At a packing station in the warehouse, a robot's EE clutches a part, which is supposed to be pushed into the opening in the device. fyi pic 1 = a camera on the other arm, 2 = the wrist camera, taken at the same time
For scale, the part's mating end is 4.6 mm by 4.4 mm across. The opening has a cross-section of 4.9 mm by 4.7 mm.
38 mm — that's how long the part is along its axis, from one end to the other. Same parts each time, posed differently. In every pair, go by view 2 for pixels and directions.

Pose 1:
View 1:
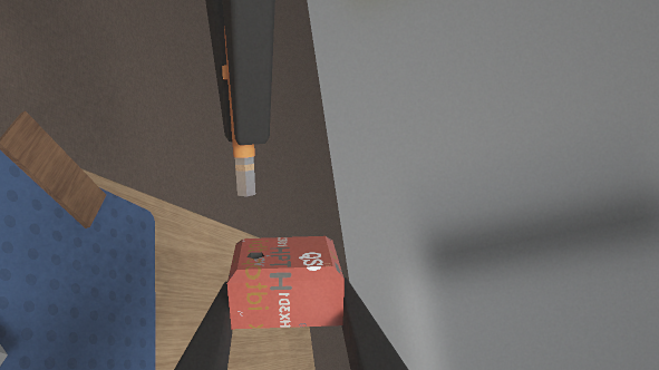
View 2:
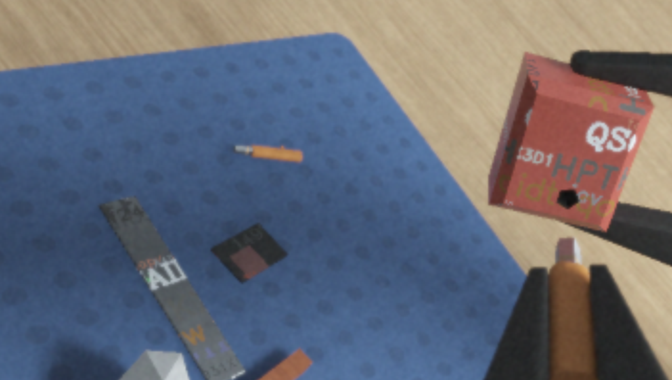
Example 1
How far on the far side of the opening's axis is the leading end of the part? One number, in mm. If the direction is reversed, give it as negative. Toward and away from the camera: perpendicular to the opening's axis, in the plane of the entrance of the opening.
0.7

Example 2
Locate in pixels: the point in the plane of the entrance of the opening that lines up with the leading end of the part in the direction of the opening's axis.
(559, 203)

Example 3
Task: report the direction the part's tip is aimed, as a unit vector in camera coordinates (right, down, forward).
[0.01, -0.49, 0.87]

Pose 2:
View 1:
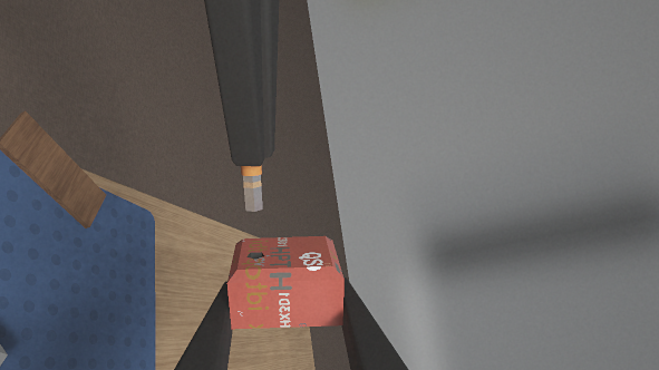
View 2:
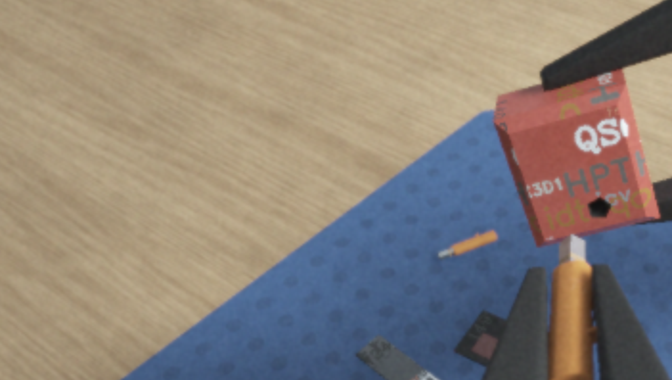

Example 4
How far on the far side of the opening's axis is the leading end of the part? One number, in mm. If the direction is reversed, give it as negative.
1.2

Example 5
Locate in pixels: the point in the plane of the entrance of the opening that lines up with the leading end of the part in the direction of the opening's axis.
(571, 215)

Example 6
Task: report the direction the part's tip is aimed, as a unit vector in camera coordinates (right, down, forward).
[0.06, -0.51, 0.86]

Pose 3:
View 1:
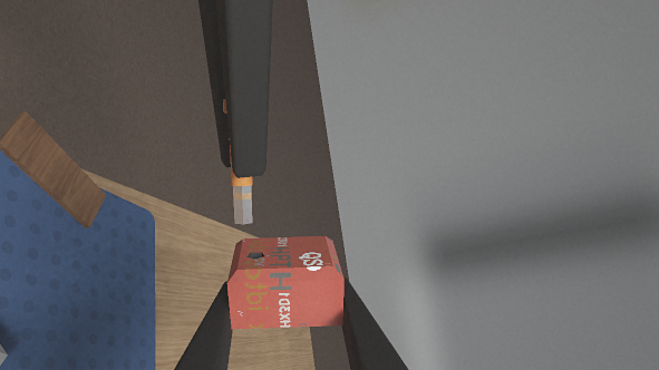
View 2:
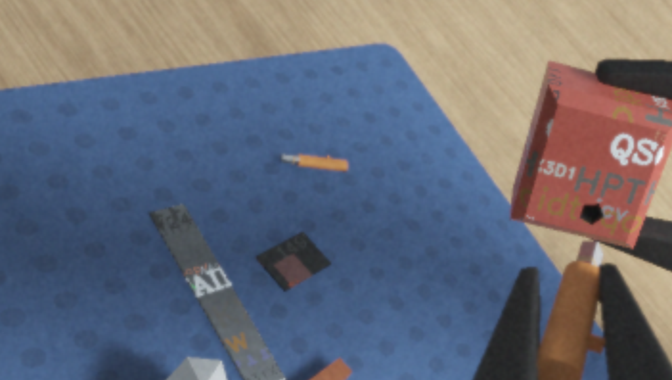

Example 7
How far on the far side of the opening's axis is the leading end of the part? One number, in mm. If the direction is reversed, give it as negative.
2.4

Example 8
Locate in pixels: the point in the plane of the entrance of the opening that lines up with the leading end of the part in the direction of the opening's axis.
(588, 224)

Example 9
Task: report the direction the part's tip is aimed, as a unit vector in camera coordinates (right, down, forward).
[0.19, -0.43, 0.88]

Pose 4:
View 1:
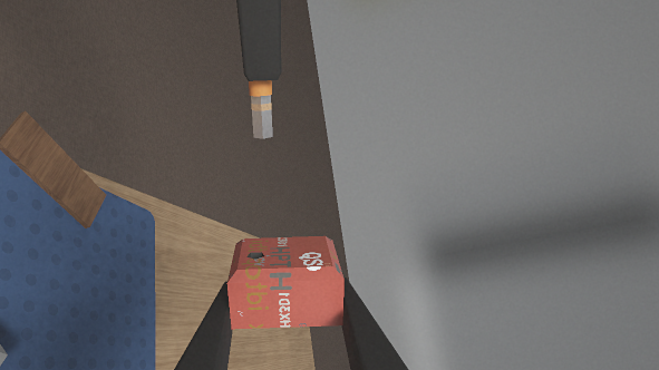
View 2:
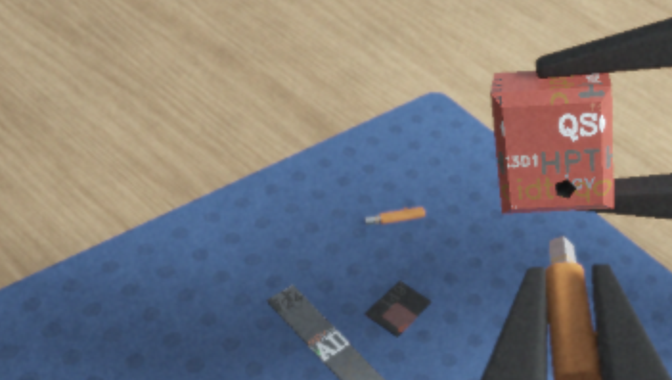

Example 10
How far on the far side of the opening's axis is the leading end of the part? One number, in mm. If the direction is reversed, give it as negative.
-3.6

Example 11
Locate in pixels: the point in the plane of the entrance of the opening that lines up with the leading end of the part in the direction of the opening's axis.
(557, 174)

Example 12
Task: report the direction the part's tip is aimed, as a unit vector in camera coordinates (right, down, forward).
[-0.04, -0.49, 0.87]

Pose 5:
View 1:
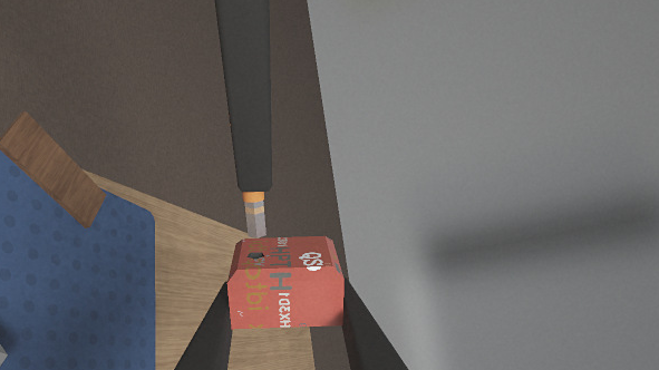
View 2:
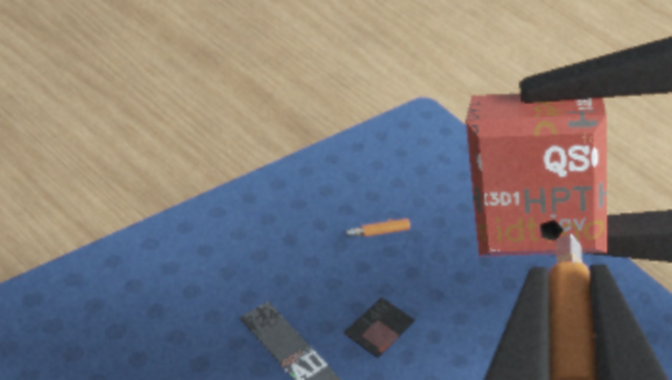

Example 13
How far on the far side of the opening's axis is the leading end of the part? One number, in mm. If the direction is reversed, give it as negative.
-1.0

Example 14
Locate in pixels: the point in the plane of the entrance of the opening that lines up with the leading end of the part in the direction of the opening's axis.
(566, 225)

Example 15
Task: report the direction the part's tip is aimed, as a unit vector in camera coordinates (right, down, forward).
[0.01, -0.51, 0.86]
